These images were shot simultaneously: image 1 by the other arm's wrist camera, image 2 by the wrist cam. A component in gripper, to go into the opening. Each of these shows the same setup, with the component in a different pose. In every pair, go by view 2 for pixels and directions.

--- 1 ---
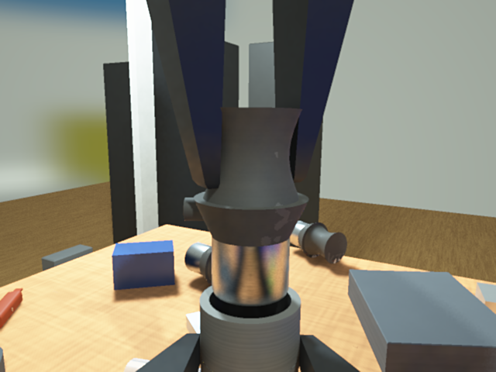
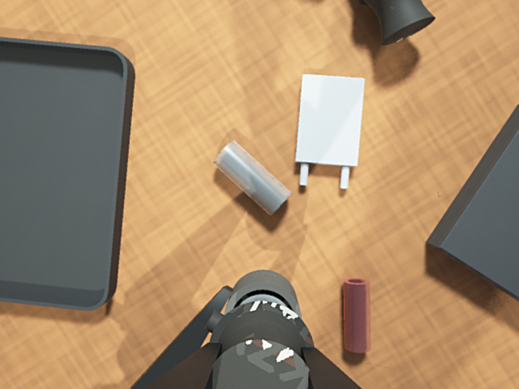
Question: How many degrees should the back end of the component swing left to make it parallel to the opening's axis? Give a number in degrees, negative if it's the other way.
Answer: 0
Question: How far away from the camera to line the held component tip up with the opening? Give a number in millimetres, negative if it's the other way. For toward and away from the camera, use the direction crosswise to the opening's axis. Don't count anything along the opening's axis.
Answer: 0.0
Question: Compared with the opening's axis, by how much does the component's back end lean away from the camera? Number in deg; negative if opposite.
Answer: 0
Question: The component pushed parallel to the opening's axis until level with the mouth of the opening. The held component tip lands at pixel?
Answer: [262, 321]
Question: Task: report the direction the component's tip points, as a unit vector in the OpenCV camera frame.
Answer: [0.02, -0.01, 1.00]

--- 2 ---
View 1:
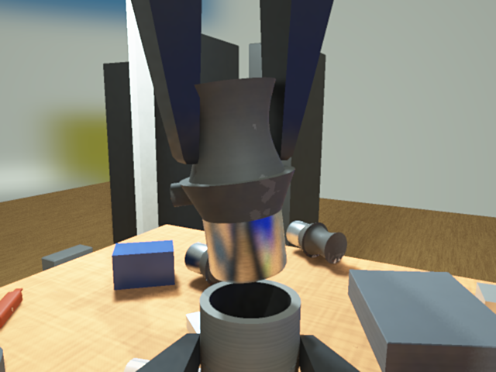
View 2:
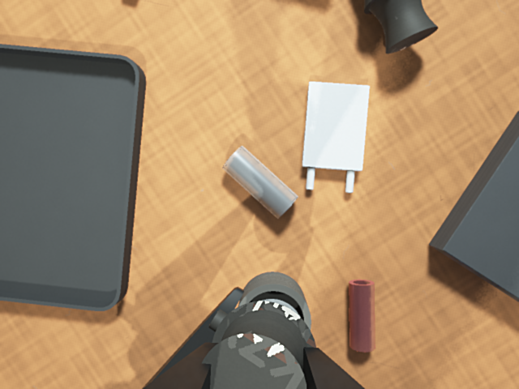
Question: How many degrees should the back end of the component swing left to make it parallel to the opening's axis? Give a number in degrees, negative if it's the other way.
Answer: -7
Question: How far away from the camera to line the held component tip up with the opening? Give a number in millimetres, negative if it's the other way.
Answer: 0.4
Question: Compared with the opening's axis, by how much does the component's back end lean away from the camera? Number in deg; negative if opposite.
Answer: -4
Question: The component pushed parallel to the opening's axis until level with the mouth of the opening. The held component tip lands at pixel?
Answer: [272, 320]
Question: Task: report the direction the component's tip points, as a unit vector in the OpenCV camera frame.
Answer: [0.14, 0.05, 0.99]

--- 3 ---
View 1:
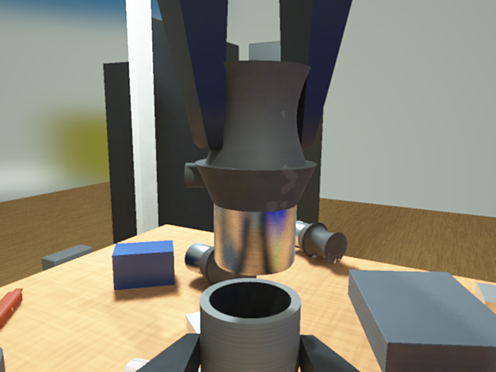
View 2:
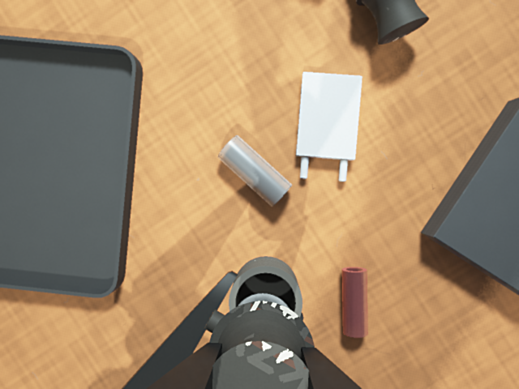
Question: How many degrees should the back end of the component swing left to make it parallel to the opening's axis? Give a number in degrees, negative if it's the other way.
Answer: 0
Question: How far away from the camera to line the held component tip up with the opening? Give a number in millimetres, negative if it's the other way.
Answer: -4.6
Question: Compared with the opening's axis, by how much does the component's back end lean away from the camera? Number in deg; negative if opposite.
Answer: 1
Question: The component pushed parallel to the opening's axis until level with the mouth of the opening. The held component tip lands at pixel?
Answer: [263, 312]
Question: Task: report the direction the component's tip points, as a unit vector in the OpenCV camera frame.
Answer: [0.02, -0.02, 1.00]

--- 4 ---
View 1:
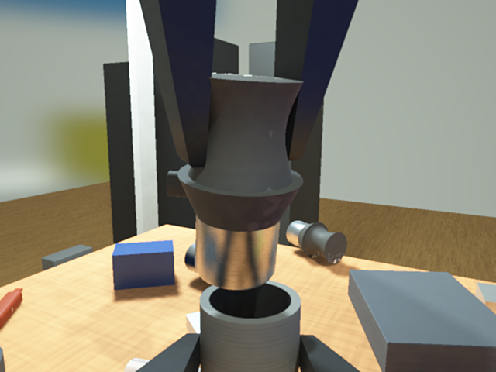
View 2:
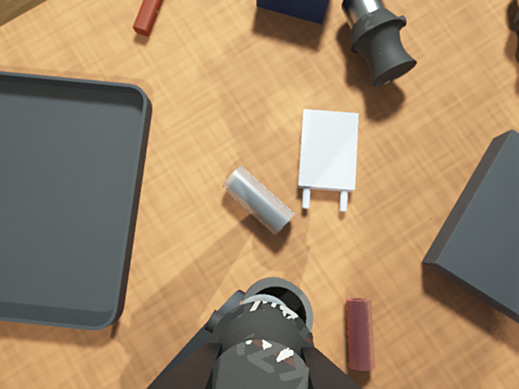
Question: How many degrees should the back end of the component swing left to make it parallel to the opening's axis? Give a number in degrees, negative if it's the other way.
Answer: -2
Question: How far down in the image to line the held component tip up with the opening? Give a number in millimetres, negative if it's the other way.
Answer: -1.0
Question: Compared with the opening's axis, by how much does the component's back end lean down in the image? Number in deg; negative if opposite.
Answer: 10
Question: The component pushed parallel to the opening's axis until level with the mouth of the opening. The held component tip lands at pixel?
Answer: [261, 319]
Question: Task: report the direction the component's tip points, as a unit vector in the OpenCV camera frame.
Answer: [0.02, -0.01, 1.00]
